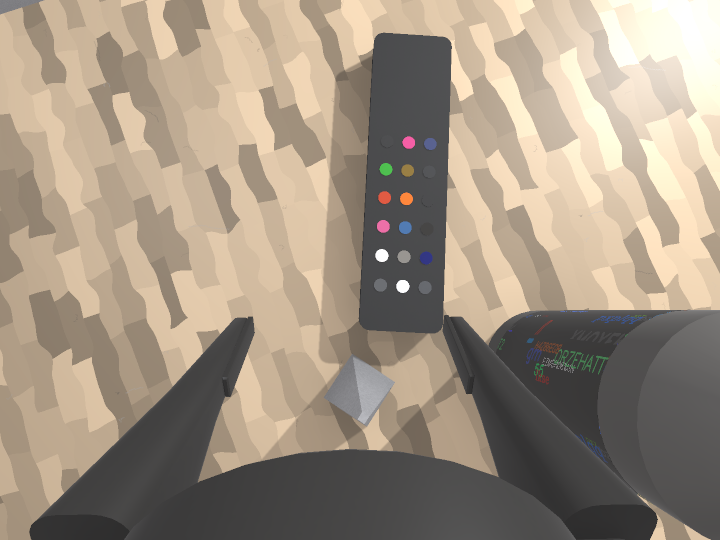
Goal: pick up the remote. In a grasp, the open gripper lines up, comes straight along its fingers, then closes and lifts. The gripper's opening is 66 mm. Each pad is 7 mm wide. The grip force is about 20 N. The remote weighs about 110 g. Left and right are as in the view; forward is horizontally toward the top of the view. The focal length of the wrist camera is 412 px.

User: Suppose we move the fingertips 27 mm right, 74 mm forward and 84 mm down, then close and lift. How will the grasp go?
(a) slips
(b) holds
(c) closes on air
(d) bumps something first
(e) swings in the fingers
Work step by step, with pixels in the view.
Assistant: Open fingertips: [339, 188] and [454, 188]
Their height above the table: 9 mm
Way in: clear.
The fingers overlap it by 13 mm from their tips.
Width at the pads: 44 mm
Once gripped, the pads press on it head-on.
Weight: about 110 g
Center of mass: [405, 182]
The pads can hold that.
Answer: b
